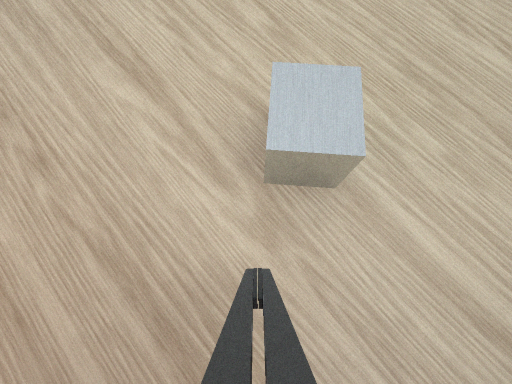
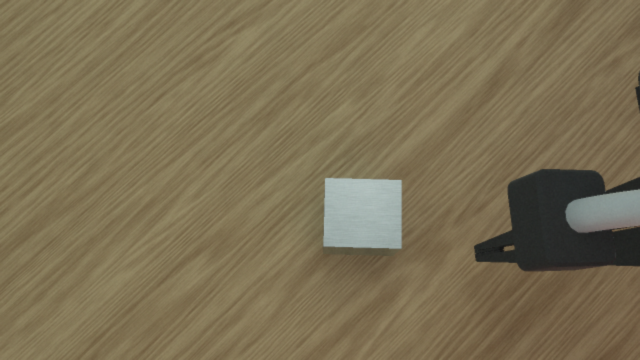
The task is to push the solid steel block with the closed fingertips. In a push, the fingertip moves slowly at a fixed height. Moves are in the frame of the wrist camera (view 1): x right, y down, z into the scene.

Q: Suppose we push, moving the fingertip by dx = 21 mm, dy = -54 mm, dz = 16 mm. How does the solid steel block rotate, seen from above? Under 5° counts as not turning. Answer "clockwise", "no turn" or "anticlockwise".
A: no turn
